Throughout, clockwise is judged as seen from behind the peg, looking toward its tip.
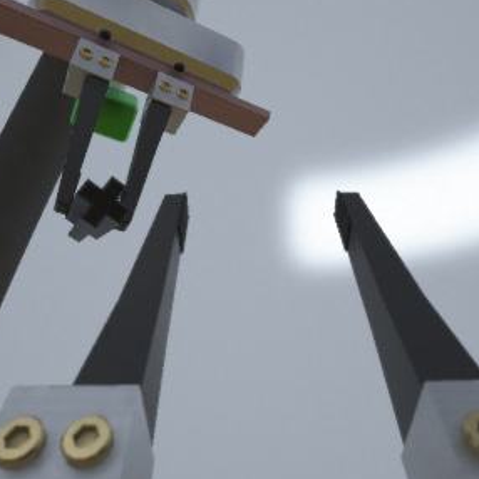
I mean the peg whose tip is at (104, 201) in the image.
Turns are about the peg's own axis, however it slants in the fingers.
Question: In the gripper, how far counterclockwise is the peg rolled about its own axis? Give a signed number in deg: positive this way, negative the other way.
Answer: 19
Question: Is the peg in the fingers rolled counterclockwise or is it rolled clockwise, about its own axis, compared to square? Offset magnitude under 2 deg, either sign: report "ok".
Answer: counterclockwise
